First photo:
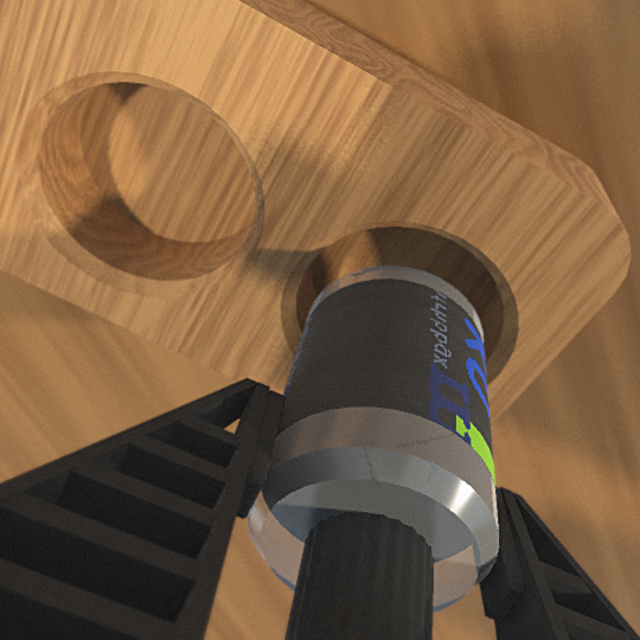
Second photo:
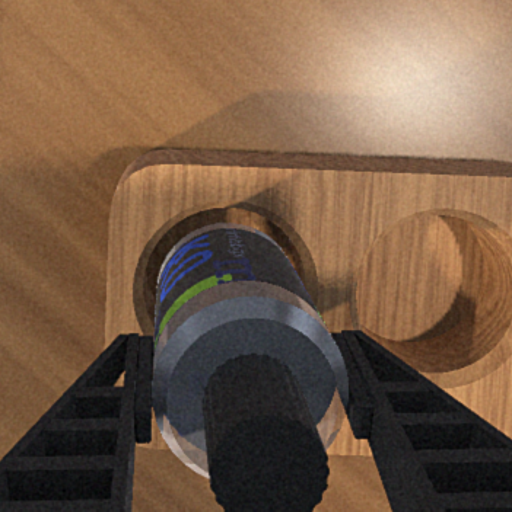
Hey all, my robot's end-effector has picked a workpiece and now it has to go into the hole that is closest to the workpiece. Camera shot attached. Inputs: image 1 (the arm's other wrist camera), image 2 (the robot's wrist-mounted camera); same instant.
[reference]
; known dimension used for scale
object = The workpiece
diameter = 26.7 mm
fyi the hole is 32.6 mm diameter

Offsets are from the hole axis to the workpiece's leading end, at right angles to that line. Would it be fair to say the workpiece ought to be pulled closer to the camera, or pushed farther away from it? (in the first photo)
pulled
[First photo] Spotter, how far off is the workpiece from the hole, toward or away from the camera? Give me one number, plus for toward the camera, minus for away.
-1.1 mm
